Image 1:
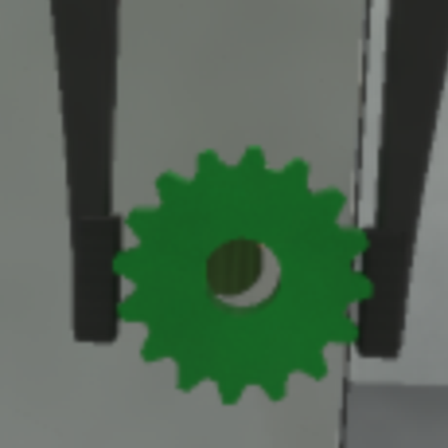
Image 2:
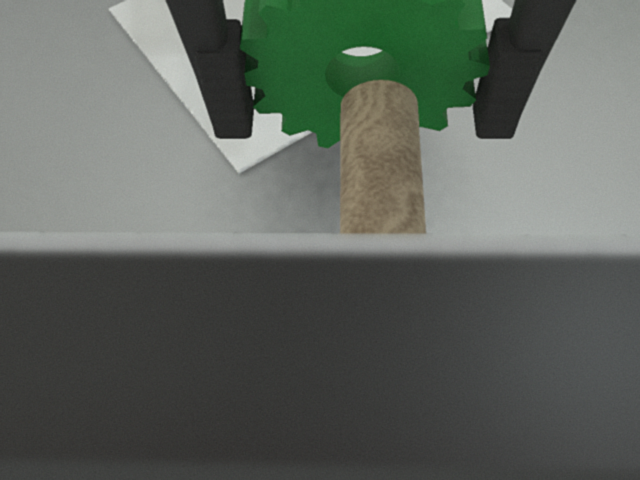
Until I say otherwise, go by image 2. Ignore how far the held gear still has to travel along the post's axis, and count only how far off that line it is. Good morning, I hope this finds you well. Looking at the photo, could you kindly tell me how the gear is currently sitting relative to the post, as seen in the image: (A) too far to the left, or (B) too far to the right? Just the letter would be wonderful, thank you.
A
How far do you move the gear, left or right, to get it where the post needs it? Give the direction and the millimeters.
2.8 mm right
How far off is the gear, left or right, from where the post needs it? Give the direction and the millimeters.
2.8 mm left
